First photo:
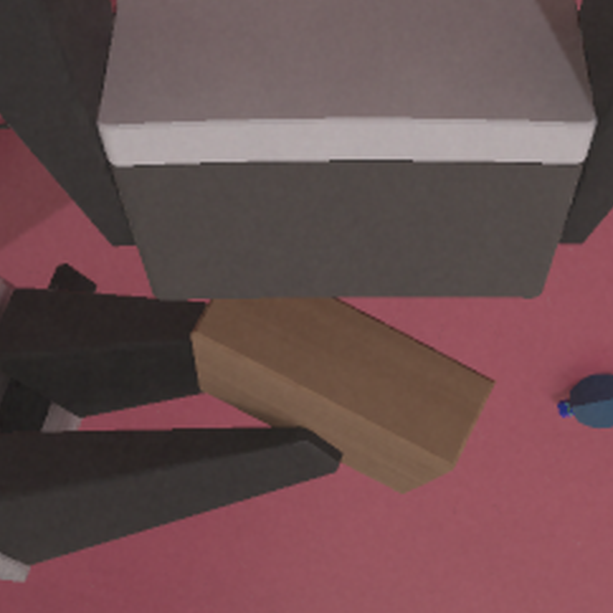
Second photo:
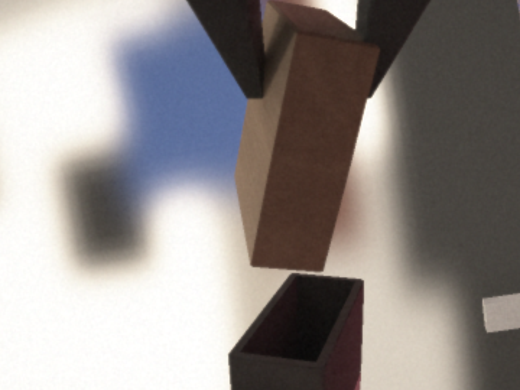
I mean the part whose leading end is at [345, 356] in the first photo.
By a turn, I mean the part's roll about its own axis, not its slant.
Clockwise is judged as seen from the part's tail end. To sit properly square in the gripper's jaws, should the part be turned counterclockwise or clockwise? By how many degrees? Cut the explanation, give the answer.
clockwise, 11°
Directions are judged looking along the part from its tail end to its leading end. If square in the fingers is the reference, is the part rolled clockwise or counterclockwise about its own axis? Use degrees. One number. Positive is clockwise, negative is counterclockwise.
-11
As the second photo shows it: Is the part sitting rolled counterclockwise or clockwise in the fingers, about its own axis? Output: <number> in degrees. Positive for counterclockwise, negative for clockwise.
11
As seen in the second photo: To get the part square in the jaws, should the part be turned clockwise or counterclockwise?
clockwise
